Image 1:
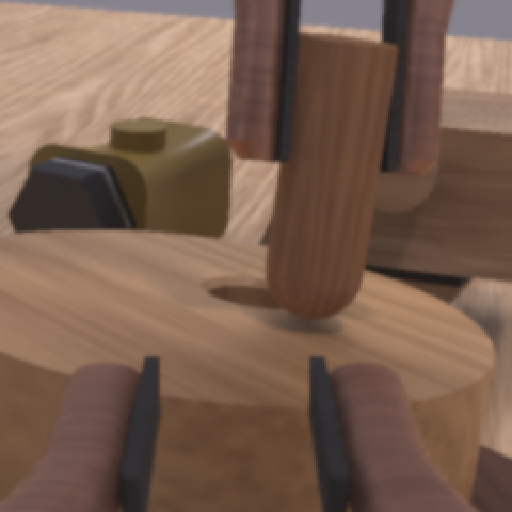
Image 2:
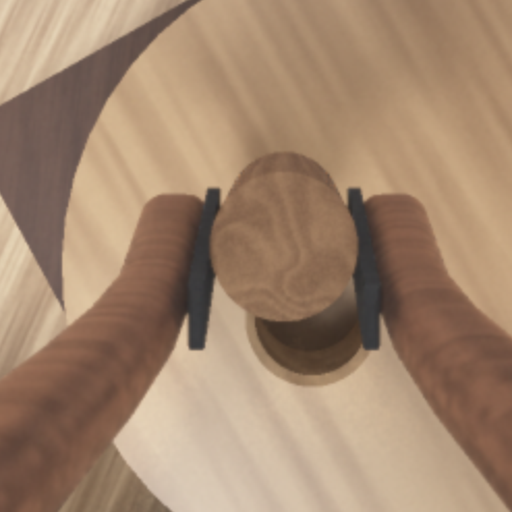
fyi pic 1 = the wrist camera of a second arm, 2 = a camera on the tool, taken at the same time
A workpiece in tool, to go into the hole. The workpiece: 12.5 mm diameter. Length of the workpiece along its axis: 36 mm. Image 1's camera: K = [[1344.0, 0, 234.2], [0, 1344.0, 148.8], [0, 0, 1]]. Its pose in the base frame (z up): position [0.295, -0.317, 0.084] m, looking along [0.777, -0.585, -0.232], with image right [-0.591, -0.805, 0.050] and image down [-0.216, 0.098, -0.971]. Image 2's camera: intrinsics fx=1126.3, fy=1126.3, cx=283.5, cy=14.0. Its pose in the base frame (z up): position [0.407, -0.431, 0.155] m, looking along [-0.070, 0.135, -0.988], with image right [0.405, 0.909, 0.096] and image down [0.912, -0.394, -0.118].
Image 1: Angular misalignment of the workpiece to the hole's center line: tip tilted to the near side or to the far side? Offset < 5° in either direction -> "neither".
neither
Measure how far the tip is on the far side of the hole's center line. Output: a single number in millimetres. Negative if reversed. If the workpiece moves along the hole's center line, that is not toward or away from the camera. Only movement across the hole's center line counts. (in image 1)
-12
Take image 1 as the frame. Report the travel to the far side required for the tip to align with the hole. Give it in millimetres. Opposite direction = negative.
12
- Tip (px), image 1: (307, 316)
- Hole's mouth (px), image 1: (257, 292)
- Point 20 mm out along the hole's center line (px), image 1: (277, 148)
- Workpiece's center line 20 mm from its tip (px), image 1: (329, 163)
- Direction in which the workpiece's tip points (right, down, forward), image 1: [-0.13, 0.98, 0.16]
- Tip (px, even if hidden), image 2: (284, 202)
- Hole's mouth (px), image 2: (311, 319)
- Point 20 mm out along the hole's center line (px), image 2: (317, 360)
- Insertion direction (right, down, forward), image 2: [0.00, 0.06, 1.00]
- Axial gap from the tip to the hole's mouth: 1 mm
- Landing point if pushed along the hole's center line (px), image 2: (284, 202)
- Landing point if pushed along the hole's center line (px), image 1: (306, 324)
